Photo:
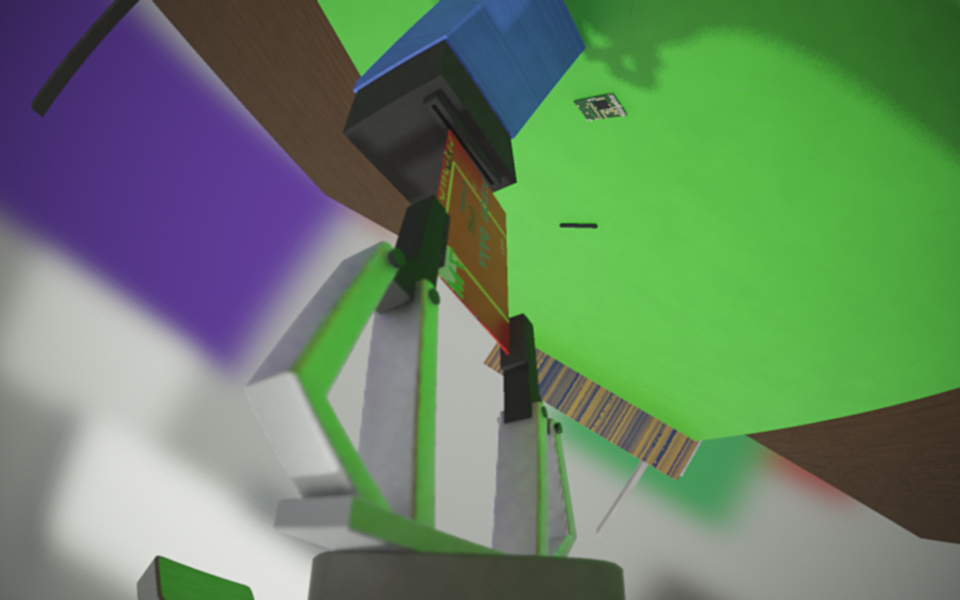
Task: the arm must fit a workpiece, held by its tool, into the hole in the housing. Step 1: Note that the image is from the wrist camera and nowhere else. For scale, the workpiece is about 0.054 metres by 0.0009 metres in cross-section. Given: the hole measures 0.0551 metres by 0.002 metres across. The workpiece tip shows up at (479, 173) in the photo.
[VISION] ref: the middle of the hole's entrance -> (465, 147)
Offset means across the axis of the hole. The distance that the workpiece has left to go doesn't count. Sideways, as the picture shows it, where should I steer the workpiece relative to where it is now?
Further left
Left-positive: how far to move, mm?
6.3 mm
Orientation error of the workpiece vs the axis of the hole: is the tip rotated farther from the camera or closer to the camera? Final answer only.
farther
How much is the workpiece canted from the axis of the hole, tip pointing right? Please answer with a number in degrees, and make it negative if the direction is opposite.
3
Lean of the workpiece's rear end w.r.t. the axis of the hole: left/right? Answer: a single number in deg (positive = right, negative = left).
-3
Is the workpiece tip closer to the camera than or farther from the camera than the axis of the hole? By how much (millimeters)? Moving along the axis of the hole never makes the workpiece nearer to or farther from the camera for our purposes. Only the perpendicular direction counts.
10.9 mm farther
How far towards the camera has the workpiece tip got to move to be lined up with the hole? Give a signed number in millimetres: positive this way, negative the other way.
10.9
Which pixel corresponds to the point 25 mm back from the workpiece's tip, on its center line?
(477, 204)
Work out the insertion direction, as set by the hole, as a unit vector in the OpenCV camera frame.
[-0.04, -0.82, 0.57]
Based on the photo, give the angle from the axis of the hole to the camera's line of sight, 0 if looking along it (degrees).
36
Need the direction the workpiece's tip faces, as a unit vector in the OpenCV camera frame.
[0.01, -0.75, 0.67]
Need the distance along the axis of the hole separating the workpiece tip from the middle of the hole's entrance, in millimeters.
7.2
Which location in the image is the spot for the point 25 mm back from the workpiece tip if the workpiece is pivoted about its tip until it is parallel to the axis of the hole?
(481, 210)
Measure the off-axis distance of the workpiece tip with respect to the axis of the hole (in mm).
12.6
